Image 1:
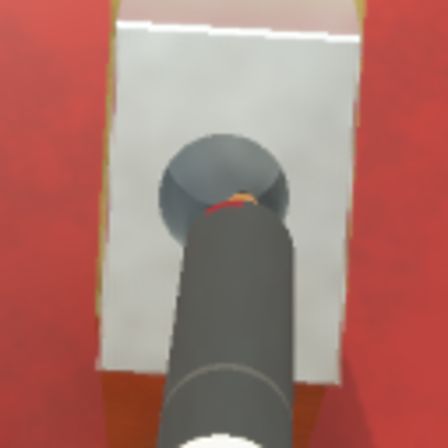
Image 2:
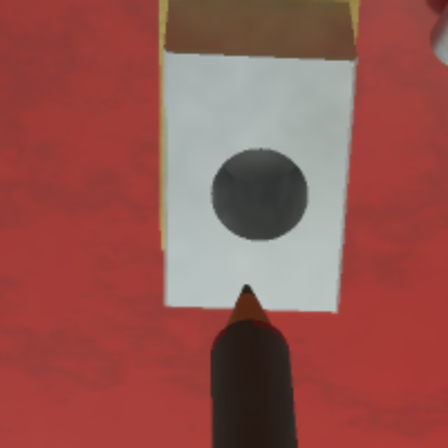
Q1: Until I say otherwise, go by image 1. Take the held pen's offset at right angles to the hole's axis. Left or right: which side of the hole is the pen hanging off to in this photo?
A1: right

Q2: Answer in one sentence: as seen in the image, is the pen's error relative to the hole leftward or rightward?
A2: Its error is rightward.

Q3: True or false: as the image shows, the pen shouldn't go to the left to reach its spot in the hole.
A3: False

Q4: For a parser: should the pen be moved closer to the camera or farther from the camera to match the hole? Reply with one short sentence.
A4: It should be moved farther from the camera.

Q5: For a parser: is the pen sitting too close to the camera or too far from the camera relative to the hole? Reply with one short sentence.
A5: It is too close to the camera.

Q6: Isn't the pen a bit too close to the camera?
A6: Yes
